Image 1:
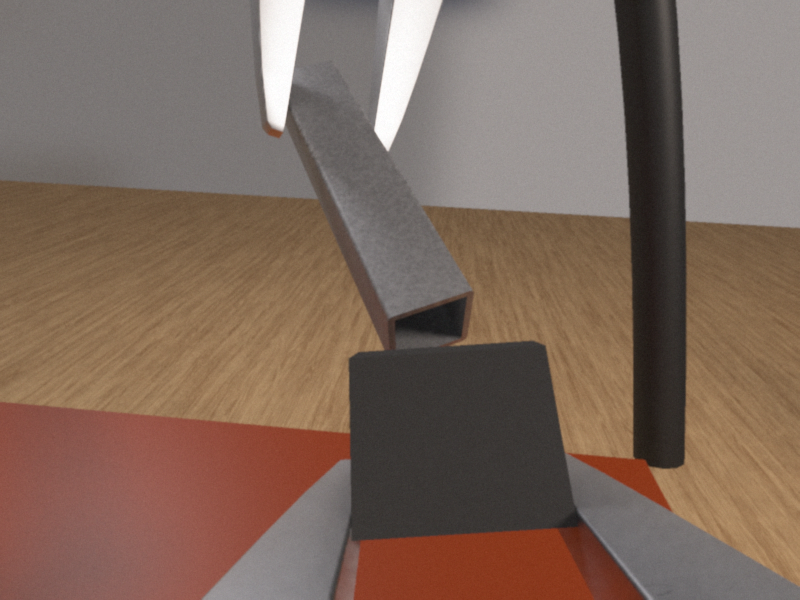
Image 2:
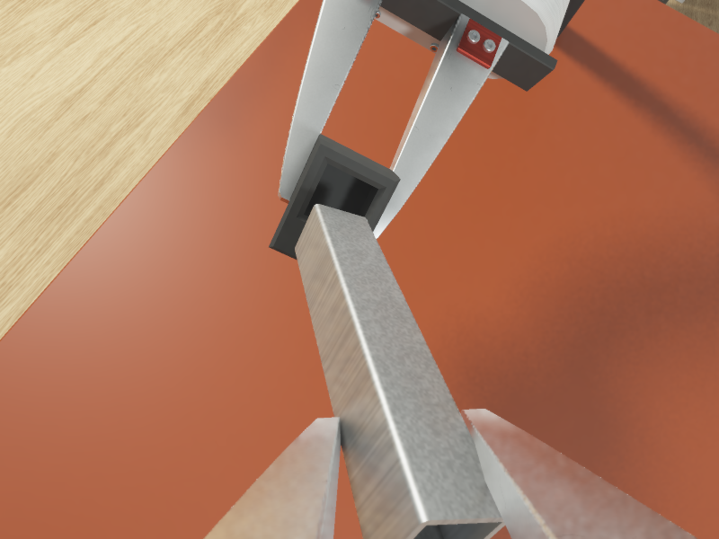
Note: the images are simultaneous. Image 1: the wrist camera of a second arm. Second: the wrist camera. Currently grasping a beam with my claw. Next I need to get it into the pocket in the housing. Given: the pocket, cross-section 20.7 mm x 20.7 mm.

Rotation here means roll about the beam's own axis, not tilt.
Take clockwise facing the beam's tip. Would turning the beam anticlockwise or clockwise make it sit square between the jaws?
Clockwise
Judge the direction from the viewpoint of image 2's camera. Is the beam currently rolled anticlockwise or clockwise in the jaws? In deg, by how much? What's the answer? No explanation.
Clockwise, 29 degrees
